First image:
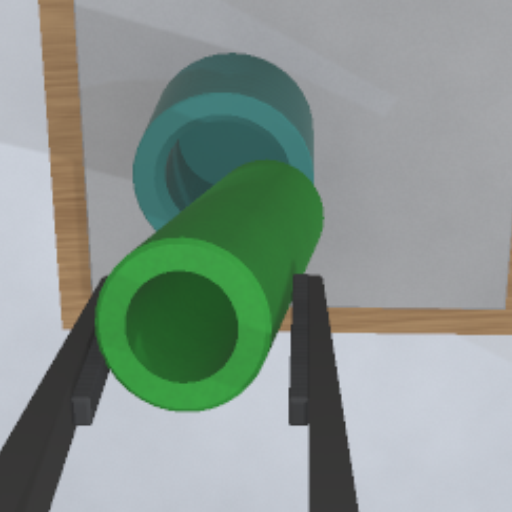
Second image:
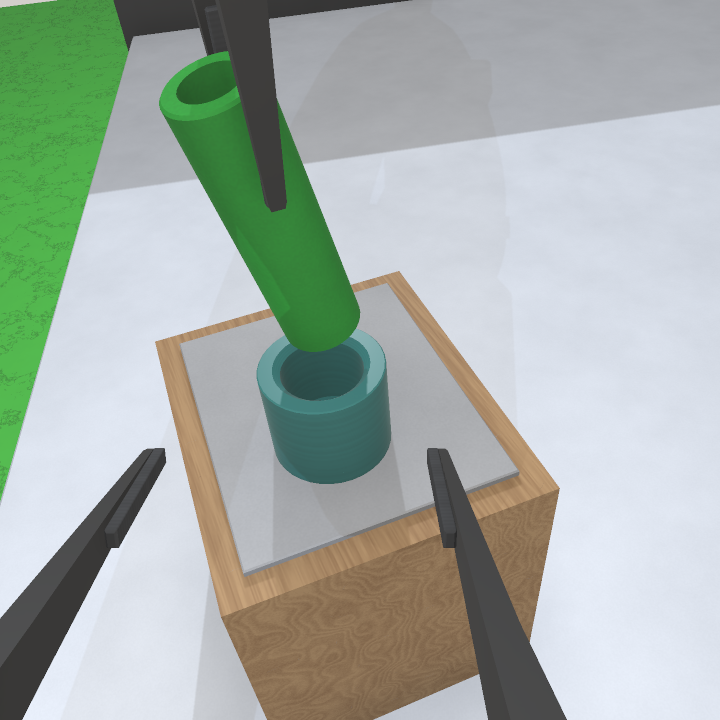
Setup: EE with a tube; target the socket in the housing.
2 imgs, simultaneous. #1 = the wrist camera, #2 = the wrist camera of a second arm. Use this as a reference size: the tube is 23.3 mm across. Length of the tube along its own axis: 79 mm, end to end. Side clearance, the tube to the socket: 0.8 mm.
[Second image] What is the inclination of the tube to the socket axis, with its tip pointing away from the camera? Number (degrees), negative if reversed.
+9
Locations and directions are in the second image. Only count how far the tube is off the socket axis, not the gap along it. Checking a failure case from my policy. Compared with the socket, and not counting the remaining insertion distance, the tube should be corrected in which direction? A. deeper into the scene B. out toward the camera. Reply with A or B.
B
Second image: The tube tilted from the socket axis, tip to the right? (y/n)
yes
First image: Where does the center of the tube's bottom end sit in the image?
(266, 216)
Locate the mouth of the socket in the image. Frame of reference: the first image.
(223, 179)
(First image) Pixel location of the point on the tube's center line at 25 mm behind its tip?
(247, 241)
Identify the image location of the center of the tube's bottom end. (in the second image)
(322, 319)
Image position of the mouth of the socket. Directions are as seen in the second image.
(321, 365)
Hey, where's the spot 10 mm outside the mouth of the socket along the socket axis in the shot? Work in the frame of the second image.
(316, 339)
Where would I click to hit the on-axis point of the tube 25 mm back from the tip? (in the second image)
(294, 261)
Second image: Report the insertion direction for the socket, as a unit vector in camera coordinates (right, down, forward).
[0.08, 0.73, 0.68]
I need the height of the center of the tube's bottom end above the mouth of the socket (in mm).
8.4
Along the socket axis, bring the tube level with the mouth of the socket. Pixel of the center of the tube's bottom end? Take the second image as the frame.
(325, 341)
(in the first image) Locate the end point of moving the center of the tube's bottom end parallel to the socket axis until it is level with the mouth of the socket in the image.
(268, 200)
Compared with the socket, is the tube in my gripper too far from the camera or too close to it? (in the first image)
It's too far from the camera.
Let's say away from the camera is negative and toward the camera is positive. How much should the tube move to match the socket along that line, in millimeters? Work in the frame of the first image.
+3.1 mm
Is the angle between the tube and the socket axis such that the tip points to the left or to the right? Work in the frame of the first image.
right
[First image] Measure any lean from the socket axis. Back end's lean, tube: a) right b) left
b
